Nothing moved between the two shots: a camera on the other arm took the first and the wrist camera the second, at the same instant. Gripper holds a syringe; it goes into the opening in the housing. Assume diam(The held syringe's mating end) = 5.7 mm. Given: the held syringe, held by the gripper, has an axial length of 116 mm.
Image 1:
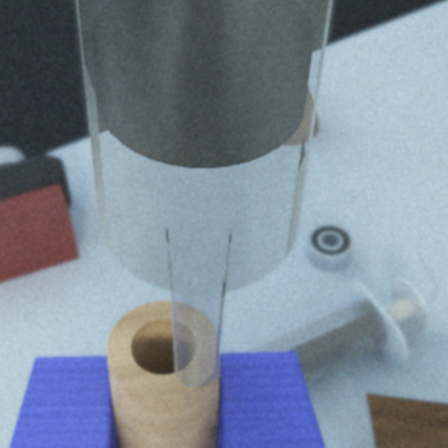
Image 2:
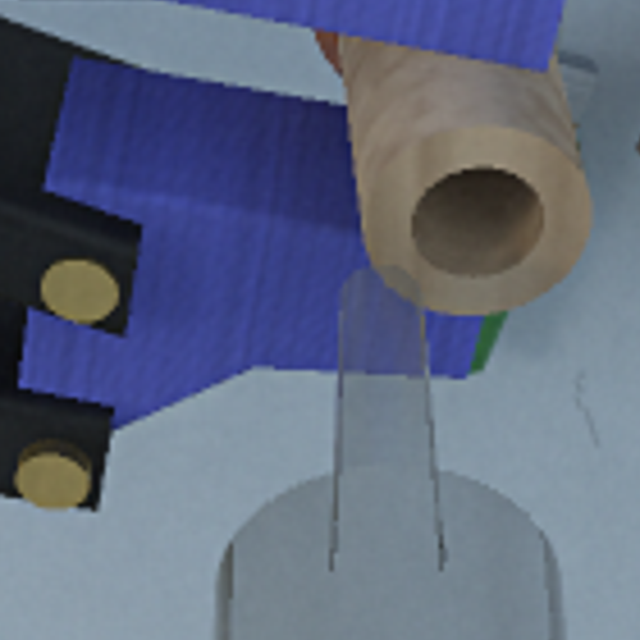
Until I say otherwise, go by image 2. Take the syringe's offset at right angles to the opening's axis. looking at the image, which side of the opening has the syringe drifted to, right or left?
left

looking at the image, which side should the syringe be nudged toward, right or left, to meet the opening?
right

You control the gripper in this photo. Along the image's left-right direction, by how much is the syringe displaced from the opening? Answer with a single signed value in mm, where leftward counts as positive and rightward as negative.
+6 mm

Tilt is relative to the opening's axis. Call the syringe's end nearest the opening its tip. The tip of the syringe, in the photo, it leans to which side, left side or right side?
right

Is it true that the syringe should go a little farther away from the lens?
No
